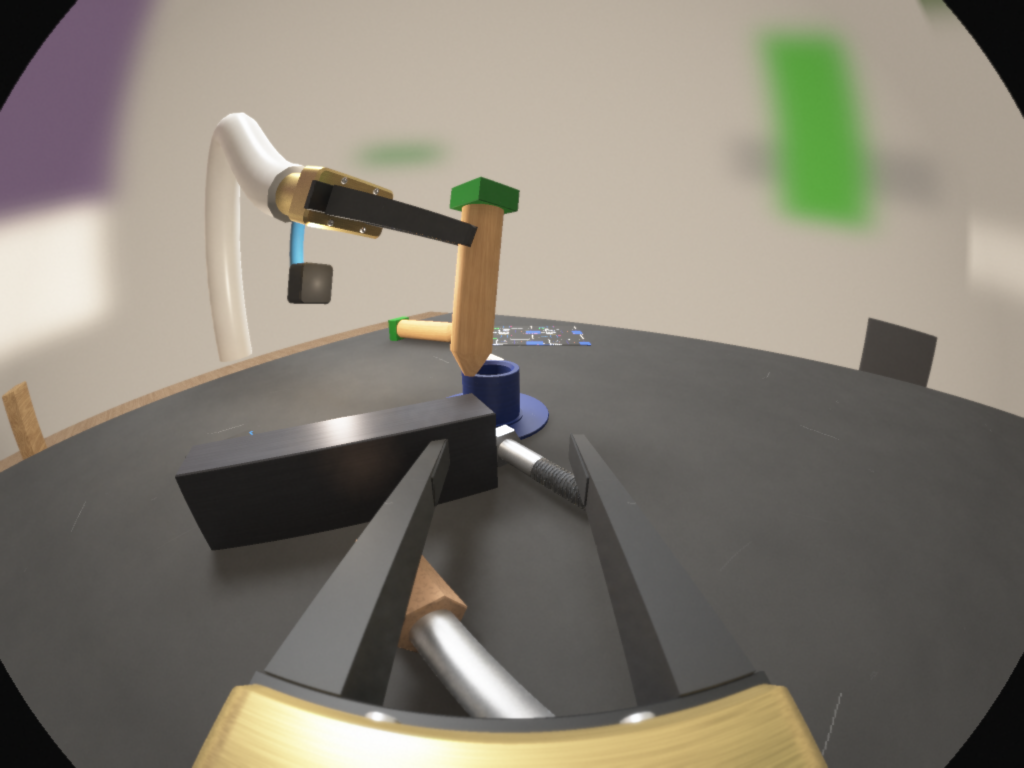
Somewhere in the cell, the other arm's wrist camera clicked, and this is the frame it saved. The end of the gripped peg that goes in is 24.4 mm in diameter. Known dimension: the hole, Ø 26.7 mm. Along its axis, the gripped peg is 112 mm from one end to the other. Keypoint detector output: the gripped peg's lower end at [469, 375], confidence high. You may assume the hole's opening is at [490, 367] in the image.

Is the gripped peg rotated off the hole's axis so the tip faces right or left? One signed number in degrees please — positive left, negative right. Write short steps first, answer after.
Tip at [469, 375]
50 mm back along its center line: [475, 289]
If it were straight, that would be at [466, 290]
The difference has a component of 9.4 px right
At about 1.77 px/mm, that's 9.4 / 1.77 = 5.3 mm
Its top leans asin(5.3 / 50) = 6° that way, so its tip points left
Final answer: 6

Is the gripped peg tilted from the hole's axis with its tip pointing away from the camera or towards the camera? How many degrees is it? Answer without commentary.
8° towards

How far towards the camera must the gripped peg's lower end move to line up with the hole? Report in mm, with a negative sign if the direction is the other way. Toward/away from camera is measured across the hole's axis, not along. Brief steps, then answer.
Tip at [469, 375], hole at [490, 367]
Gap along the axis ≈ 1.7 mm
Pushed straight in, it lands at [469, 378]
Its miss has a component of 9.5 px towards the camera
Scale that way ≈ 0.5 px/mm
Offset = 9.5 / 0.5 = 19.0 mm
Final answer: -19.0
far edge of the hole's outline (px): [489, 361]
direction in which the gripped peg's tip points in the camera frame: [-0.08, 0.98, 0.20]
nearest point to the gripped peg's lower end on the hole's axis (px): [490, 365]
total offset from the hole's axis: 23.0 mm
